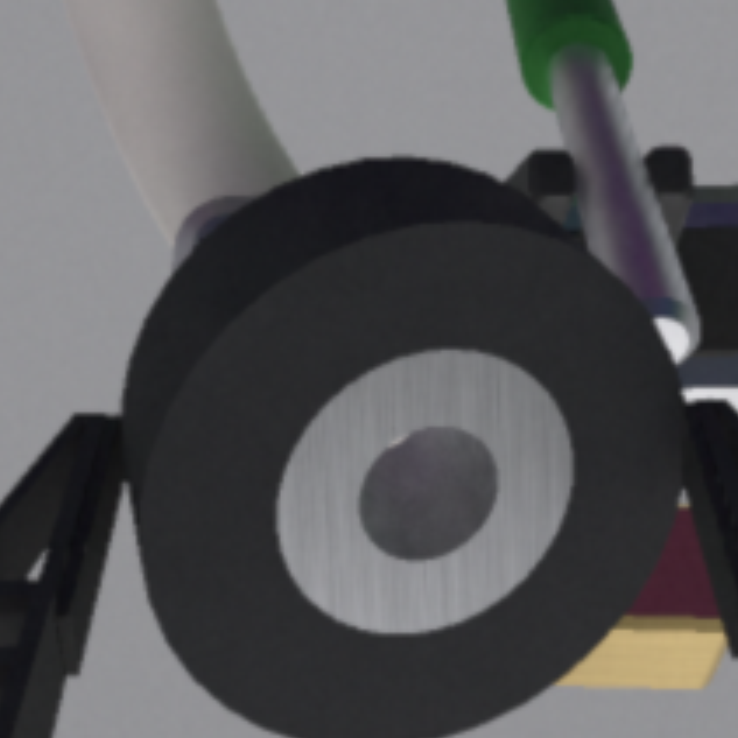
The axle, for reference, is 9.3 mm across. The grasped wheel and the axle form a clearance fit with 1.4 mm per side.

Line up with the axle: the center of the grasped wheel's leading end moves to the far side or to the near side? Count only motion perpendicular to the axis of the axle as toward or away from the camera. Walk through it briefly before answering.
Leading end at (373, 393), axle at (658, 343)
Gap along the axis ≈ 11.0 mm
Pushed straight on, it lands at (374, 320)
Its miss has a component of 60.5 px to the near side
Scale that way ≈ 7.95 px/mm
Offset = 60.5 / 7.95 = 7.6 mm
=> far side
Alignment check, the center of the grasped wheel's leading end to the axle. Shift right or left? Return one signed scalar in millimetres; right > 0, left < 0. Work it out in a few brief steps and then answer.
Leading end at (373, 393), axle at (658, 343)
Gap along the axis ≈ 11.0 mm
Pushed straight on, it lands at (374, 320)
Its miss has a component of 278.2 px left
Scale that way ≈ 9.77 px/mm
Offset = 278.2 / 9.77 = 28.5 mm
=> 28.5
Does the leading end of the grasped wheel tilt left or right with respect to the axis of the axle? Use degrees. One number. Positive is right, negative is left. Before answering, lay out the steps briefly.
Leading end at (373, 393)
10 mm back along its center line: (403, 447)
If it were straight, that would be at (373, 469)
The difference has a component of 33.6 px right
At about 11.38 px/mm, that's 33.6 / 11.38 = 3.0 mm
Its rear end leans asin(3.0 / 10) = 17° that way, so its leading end points left
=> -17
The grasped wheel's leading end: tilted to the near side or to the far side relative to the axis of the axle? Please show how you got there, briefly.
If it were straight, the grasped wheel would be seen about 40° from end-on
It's seen about 32° from end-on
Its rear end leans 40 - 32 = 8° to the near side, so its leading end points to the far side
=> far side
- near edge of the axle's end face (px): (656, 319)
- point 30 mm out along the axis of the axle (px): (726, 574)
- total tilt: 19 deg
